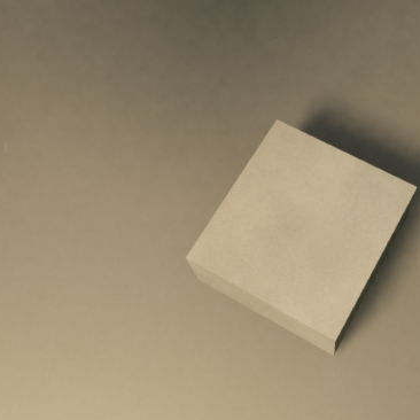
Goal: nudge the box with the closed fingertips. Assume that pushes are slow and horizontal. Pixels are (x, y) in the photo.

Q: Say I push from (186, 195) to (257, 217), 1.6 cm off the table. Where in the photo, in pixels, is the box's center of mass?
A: (304, 234)

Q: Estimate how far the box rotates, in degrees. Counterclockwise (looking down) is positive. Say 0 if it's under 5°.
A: 0
